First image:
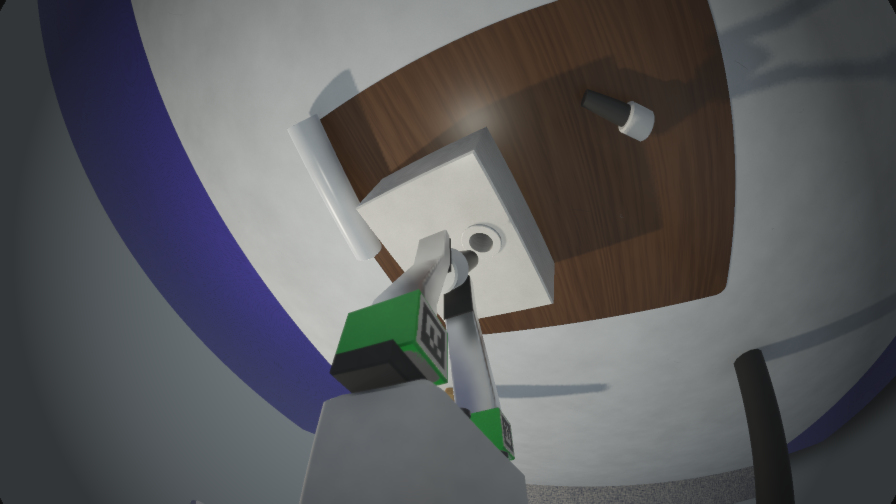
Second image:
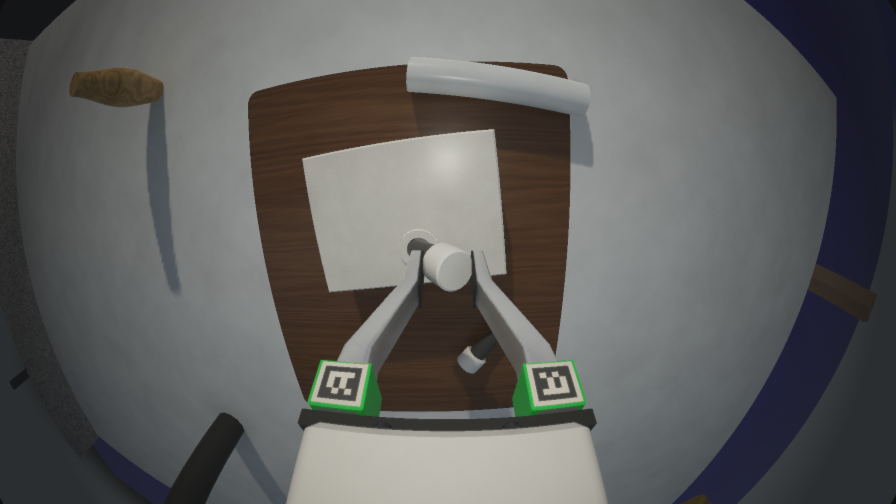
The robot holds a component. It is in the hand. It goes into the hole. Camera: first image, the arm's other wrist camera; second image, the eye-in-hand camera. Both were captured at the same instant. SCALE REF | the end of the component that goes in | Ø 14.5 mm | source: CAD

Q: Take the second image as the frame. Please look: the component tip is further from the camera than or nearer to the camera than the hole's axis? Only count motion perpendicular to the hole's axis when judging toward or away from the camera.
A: Nearer
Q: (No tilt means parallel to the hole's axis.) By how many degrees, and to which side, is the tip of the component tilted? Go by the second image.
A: 30° to the left
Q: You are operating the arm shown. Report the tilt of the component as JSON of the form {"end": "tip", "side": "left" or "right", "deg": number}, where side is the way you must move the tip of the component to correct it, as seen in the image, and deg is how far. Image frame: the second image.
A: {"end": "tip", "side": "right", "deg": 30}
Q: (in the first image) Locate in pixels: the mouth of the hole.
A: (481, 242)
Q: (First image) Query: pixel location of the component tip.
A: (469, 259)
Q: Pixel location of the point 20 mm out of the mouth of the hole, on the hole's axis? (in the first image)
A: (474, 264)
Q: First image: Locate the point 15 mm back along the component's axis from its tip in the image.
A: (459, 263)
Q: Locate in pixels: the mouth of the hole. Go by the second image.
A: (418, 249)
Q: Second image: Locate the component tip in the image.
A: (416, 249)
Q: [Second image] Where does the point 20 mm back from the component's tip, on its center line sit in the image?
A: (433, 258)
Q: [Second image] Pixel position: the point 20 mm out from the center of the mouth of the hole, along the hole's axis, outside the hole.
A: (415, 259)
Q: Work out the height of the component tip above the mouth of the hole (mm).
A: 14.3 mm
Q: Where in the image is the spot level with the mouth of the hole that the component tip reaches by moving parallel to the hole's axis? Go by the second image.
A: (418, 242)
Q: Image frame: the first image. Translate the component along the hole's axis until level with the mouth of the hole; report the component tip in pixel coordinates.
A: (474, 244)
